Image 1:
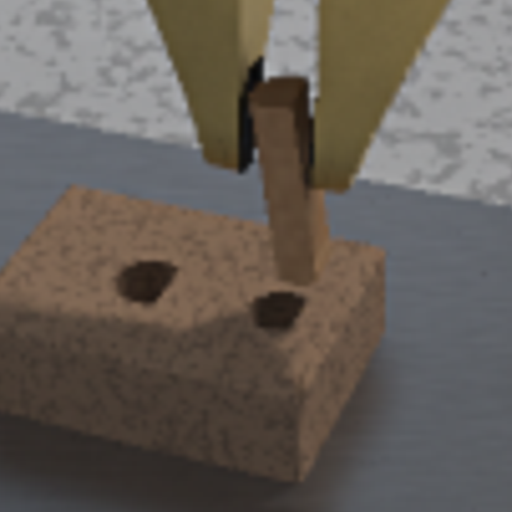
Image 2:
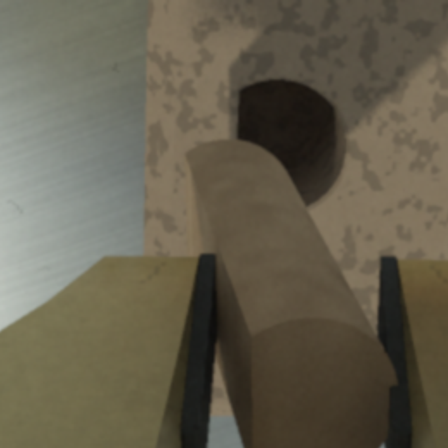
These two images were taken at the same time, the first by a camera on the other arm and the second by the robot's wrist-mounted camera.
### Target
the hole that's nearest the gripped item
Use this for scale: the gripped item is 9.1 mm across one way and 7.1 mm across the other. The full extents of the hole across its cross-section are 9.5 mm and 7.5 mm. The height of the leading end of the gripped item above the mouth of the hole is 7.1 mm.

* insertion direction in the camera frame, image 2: [-0.09, -0.45, 0.89]
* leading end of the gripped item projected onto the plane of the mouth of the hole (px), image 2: [223, 173]
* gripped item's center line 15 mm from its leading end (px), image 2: [261, 295]
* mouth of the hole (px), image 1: [280, 310]
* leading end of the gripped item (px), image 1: [307, 267]
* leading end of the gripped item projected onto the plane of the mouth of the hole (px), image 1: [308, 307]
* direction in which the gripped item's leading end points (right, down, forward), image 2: [-0.20, -0.44, 0.88]
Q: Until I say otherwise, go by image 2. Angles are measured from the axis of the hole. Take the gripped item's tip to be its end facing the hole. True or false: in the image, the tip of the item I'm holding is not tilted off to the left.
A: False
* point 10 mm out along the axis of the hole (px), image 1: [278, 253]
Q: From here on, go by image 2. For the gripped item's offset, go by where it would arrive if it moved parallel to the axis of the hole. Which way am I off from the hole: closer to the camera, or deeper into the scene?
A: Deeper into the scene.
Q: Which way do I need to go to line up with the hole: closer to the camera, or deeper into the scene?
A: Closer to the camera.
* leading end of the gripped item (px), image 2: [225, 207]
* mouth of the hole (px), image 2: [277, 148]
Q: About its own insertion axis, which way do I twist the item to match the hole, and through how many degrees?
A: Clockwise, through 3.0 degrees.
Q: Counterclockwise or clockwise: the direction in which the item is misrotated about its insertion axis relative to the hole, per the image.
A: counterclockwise
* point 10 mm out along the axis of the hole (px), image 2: [285, 196]
